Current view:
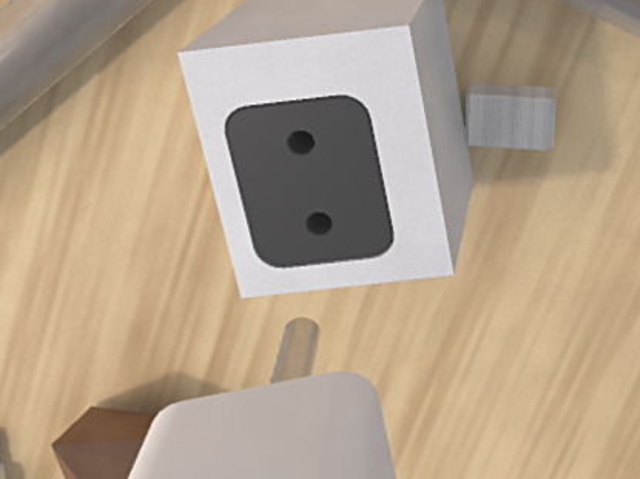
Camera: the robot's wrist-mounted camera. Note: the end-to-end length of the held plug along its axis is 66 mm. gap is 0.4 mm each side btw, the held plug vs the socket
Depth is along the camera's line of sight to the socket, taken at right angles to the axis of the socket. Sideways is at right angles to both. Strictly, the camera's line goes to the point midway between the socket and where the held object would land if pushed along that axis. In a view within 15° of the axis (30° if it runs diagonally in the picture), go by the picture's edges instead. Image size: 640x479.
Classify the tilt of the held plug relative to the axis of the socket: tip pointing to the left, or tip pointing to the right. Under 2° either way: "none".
Left
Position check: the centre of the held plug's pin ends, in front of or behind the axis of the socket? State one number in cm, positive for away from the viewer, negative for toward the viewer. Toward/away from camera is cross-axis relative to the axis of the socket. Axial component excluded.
-2.01
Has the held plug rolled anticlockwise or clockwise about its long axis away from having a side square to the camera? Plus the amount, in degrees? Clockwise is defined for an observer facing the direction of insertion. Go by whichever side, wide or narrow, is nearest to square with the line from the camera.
Anticlockwise, 20°
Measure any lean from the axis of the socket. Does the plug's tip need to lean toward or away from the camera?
It needs to lean toward the camera.
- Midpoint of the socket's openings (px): (310, 184)
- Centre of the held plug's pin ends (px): (317, 396)
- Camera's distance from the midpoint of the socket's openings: 19.9 cm
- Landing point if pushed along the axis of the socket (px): (417, 137)
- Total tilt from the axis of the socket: 8°
